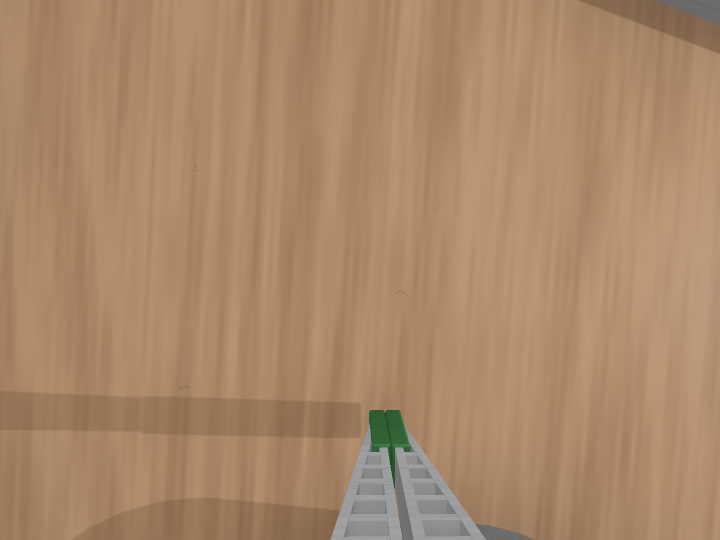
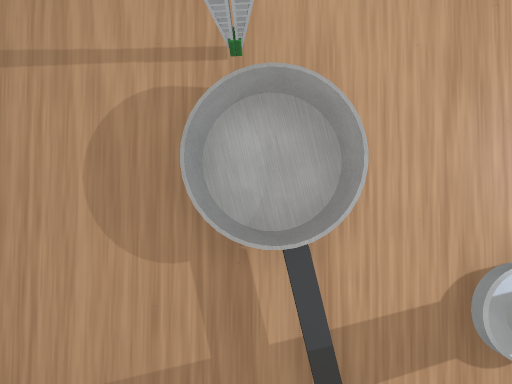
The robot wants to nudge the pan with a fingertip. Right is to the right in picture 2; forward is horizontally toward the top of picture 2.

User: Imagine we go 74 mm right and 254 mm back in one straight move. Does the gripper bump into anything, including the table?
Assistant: Yes
